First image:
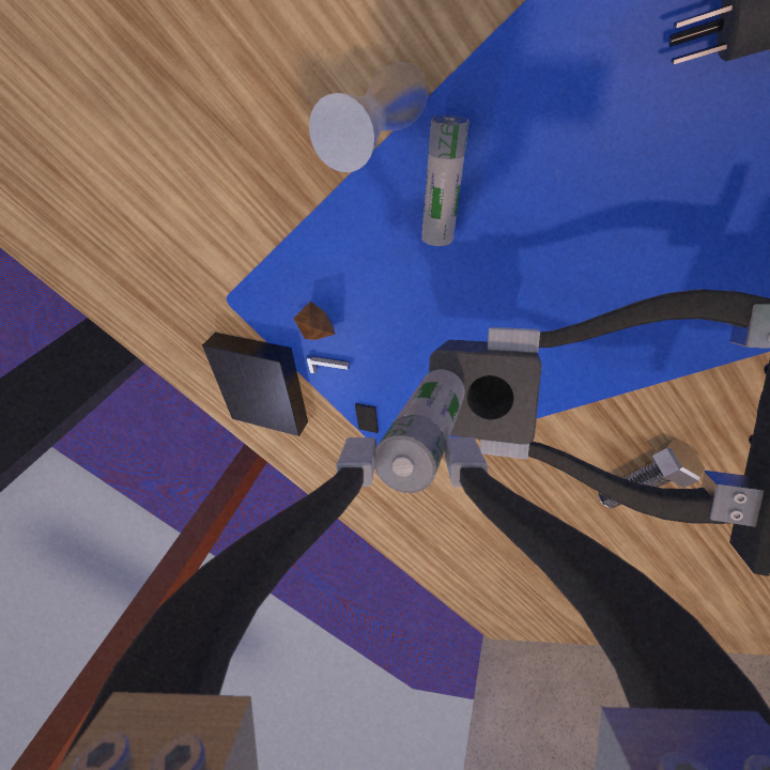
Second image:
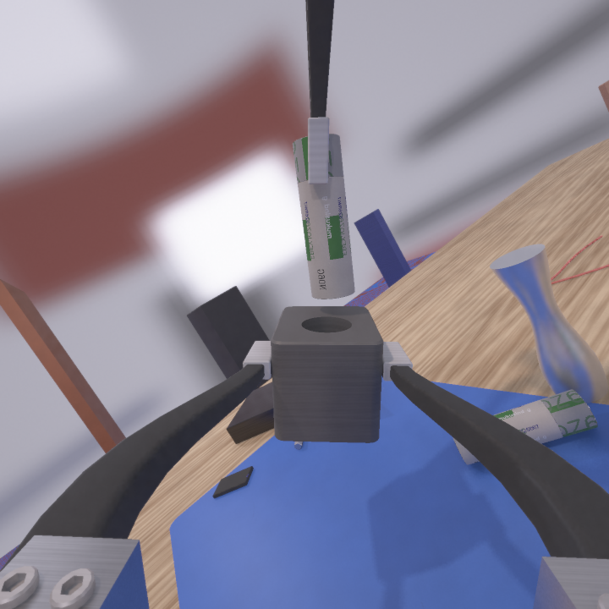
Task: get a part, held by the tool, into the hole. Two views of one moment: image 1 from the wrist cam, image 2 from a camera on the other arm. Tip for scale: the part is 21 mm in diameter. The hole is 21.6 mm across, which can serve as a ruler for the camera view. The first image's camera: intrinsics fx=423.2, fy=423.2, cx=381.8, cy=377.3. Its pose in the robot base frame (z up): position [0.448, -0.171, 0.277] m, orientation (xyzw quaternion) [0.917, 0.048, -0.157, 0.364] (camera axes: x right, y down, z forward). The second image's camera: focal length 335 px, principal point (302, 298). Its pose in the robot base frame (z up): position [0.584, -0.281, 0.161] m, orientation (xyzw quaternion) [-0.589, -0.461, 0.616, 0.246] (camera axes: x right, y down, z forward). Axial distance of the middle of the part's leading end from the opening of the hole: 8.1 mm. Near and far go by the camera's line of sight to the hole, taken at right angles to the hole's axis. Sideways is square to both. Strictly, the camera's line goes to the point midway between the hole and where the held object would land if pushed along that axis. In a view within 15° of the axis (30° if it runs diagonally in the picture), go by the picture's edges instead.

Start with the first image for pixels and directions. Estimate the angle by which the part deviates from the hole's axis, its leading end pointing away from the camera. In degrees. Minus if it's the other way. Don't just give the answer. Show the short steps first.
If it were straight, the part would be seen about 16° from end-on
It's seen about 23° from end-on
Its tail end leans 23 - 16 = 7° away from the camera, so its leading end points toward the camera
Answer: -7

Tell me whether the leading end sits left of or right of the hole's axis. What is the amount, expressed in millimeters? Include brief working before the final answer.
Leading end at (442, 390), hole at (490, 397)
Gap along the axis ≈ 8.1 mm
Pushed straight in, it lands at (444, 386)
Its miss has a component of 45.7 px left
Scale that way ≈ 2.12 px/mm
Offset = 45.7 / 2.12 = 21.6 mm
Answer: 21.6 mm left
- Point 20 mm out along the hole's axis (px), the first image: (487, 409)
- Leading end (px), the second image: (333, 294)
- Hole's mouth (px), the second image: (326, 324)
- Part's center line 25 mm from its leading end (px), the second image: (327, 242)
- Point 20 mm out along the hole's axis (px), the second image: (326, 278)
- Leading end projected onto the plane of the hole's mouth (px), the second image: (333, 310)
